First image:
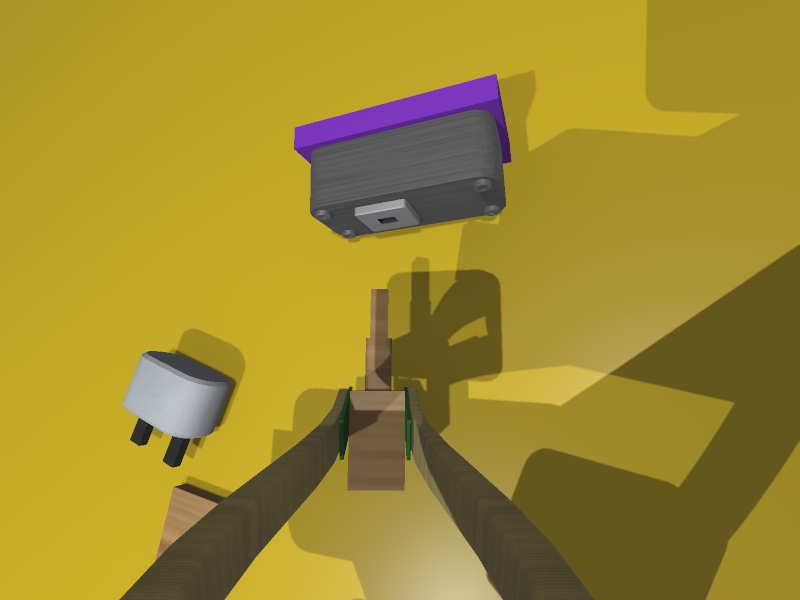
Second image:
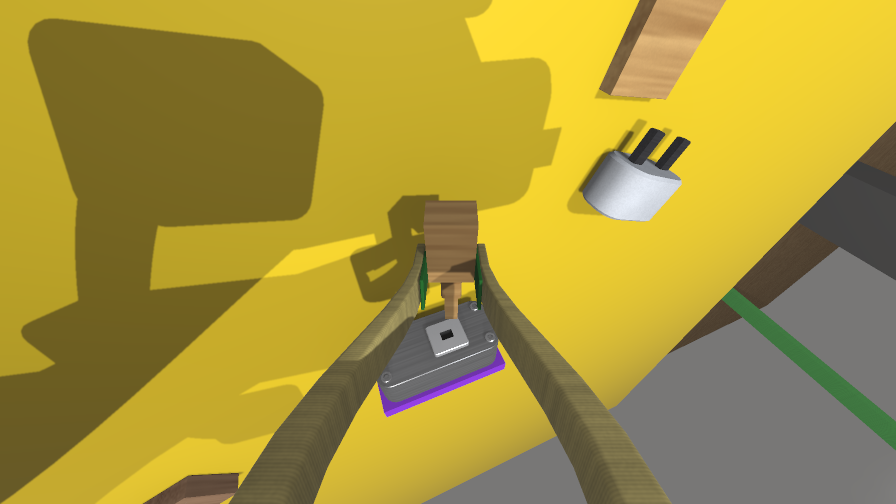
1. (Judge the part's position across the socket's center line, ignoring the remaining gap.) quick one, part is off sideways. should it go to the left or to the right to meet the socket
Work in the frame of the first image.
to the right

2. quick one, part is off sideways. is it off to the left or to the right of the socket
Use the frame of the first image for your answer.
to the left

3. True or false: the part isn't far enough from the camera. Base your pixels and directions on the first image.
True

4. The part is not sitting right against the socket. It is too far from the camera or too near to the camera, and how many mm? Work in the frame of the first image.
Too near to the camera, by 4.2 mm.

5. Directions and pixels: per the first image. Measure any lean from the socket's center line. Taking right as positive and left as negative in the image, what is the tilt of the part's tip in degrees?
2°

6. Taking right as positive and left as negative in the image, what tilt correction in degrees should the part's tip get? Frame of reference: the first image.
-2°
